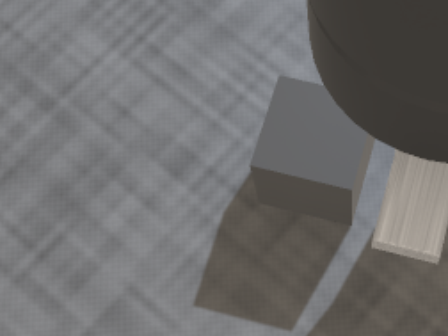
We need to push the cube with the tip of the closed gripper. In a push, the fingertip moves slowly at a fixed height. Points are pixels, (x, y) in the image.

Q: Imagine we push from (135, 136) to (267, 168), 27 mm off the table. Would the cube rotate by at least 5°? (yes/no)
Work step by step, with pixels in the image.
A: In the image, it goes mostly right.
The center of mass is at (316, 152). Projected to the push's height, it's at (315, 137).
The push's line passes below the center of mass.
Pushing right, below the center of mass, turns it counterclockwise.
Answer: yes
